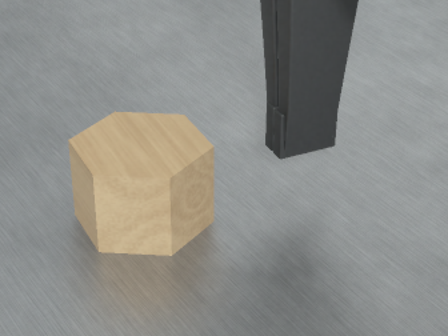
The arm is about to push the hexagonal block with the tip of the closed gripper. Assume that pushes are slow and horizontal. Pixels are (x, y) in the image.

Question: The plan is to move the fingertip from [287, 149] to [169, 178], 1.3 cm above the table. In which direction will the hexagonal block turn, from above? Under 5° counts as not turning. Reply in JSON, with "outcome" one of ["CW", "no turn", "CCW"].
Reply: {"outcome": "no turn"}
